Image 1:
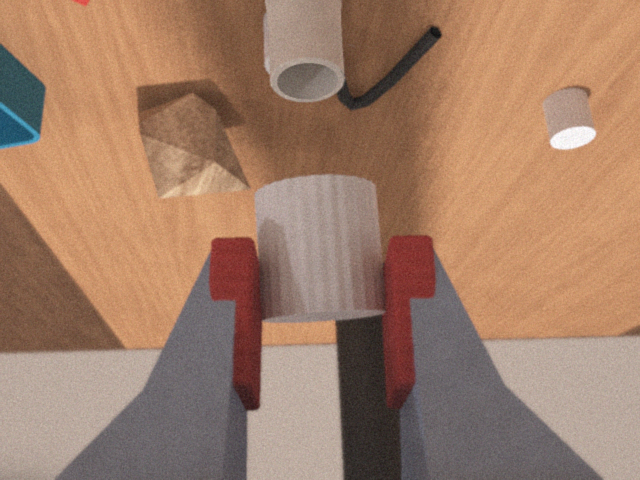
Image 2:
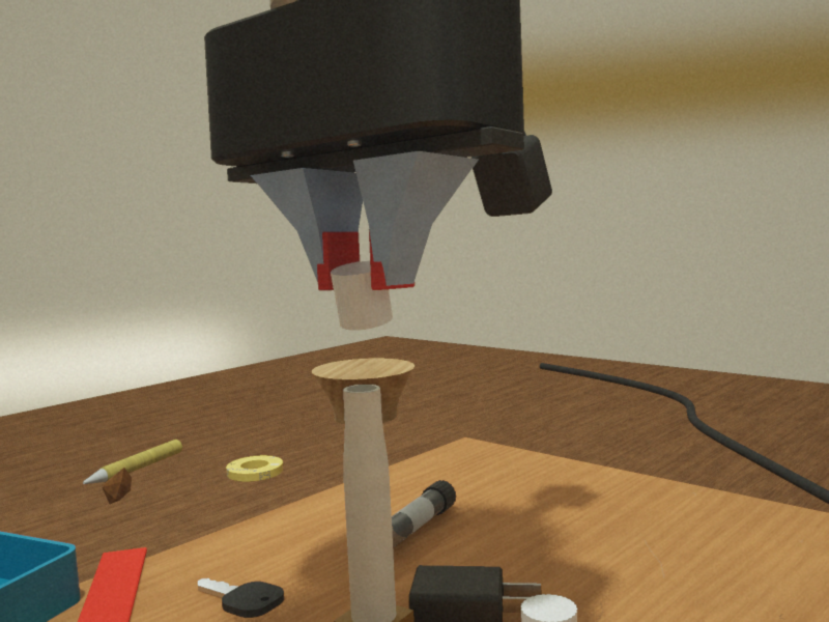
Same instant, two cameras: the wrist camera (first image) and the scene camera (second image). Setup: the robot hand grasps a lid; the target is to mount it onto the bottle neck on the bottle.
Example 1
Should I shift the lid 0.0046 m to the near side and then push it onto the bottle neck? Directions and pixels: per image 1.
No. That move goes the wrong way. Swing the lid's back end 11° to the near side, pivoting on its leading end. Move the lid 0.0046 m to the far side. Then slide it straight on.
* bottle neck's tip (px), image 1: (307, 81)
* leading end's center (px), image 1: (315, 192)
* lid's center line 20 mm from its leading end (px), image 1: (323, 306)
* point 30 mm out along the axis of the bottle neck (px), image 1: (314, 222)
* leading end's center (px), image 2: (366, 321)
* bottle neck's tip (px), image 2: (361, 388)
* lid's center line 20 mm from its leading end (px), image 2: (358, 272)
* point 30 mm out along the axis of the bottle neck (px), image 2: (357, 313)
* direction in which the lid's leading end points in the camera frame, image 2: [0.14, 0.95, 0.29]
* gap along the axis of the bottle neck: 0.0262 m
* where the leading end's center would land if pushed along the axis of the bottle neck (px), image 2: (369, 386)
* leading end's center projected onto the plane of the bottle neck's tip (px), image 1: (308, 67)
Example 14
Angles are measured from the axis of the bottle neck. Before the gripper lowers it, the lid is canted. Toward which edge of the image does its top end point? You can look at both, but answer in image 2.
Left
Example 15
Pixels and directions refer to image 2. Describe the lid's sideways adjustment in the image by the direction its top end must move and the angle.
Right, 6°
